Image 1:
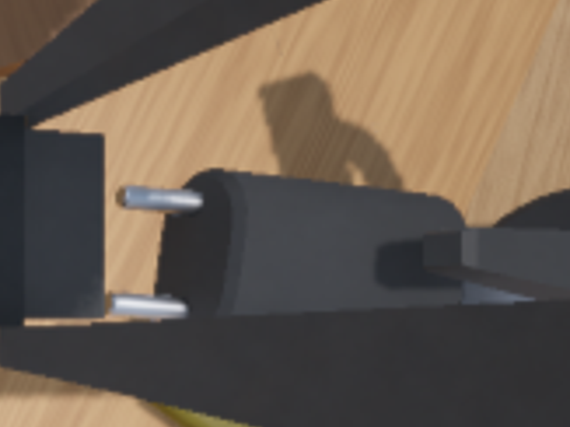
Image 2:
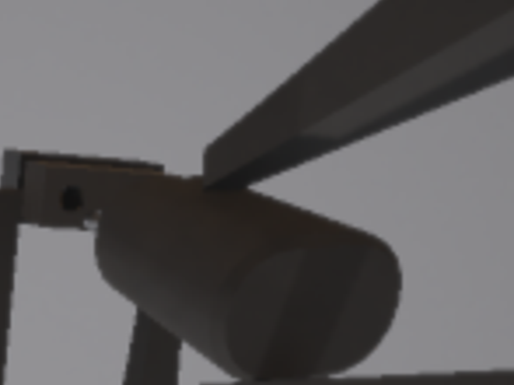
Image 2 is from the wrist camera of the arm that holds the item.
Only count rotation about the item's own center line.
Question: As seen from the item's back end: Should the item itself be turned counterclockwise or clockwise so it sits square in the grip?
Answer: Clockwise
